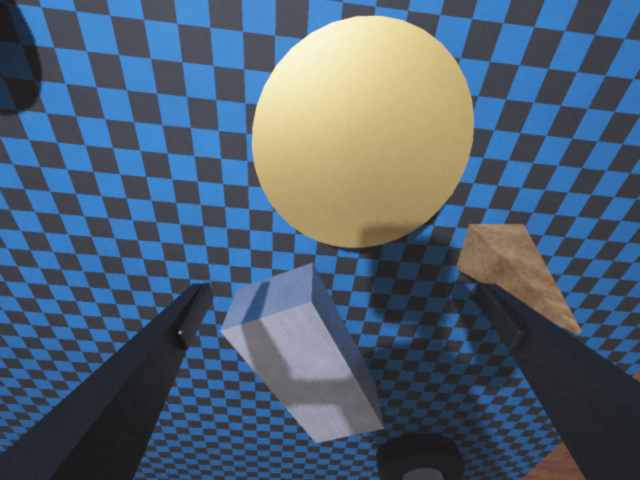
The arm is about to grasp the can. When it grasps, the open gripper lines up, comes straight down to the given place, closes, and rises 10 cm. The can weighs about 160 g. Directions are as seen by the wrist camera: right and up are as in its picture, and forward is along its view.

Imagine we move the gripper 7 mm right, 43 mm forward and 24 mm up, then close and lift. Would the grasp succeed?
No

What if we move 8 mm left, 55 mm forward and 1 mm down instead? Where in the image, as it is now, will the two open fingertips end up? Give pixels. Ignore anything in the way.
[235, 274] and [410, 274]

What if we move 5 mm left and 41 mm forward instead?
[231, 276] and [422, 276]
